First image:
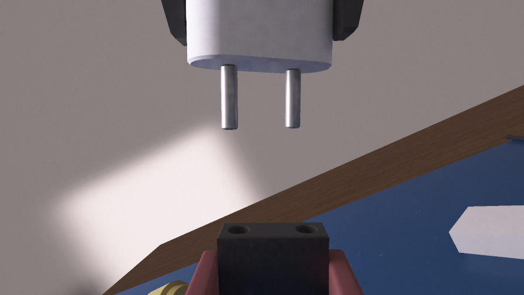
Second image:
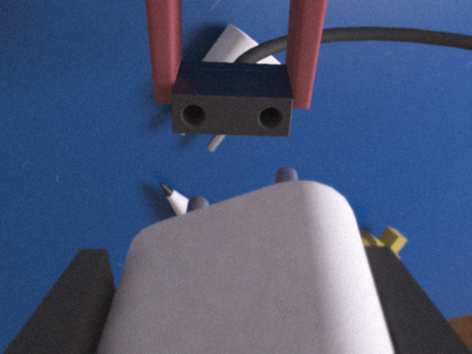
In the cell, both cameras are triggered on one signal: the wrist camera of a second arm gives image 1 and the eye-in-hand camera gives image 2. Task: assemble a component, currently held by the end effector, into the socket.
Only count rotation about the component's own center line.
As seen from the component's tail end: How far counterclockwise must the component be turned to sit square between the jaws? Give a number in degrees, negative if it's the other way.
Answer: -22

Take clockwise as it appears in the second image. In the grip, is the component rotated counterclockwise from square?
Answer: Yes

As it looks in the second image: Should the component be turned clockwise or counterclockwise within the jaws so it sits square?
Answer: Clockwise

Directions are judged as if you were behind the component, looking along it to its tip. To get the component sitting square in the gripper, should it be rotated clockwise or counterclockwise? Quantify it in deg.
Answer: Clockwise, 22°
